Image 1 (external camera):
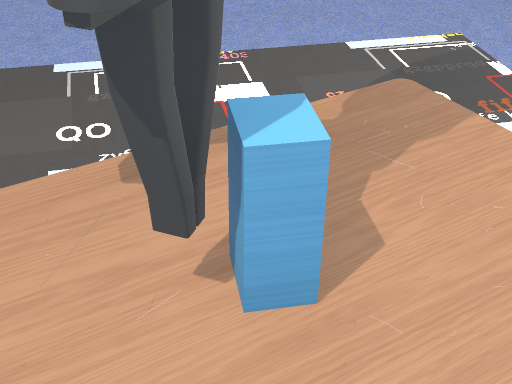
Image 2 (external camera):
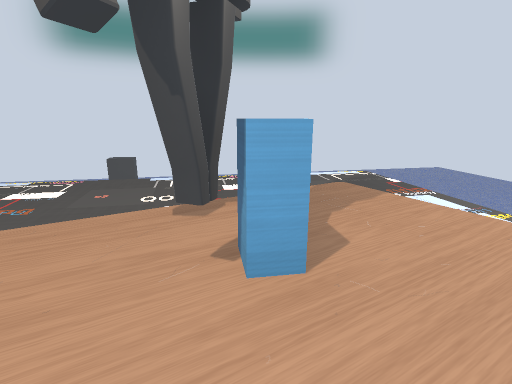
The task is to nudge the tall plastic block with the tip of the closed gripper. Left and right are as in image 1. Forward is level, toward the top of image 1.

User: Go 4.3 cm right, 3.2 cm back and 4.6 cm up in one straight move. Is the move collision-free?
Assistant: No.
